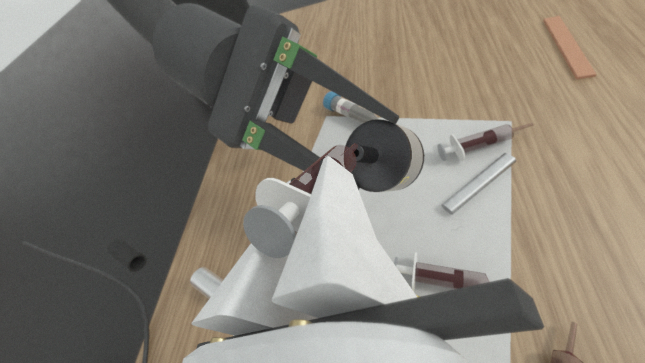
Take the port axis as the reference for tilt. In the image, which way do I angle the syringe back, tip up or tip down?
Tip down

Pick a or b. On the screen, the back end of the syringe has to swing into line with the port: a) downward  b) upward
b

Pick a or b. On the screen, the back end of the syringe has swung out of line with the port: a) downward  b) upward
a

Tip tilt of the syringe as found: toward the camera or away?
As found, the tip is tilted 15° away from the camera.

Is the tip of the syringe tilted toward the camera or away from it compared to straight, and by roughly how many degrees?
Away from the camera, 15°

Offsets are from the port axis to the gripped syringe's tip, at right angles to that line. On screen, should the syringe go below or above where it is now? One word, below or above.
below

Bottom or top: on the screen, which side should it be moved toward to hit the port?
bottom

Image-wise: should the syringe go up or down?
Down

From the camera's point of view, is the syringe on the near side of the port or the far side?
The near side.

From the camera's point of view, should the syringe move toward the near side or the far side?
Toward the far side.

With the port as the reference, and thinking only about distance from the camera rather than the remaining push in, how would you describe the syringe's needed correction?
Further from the camera
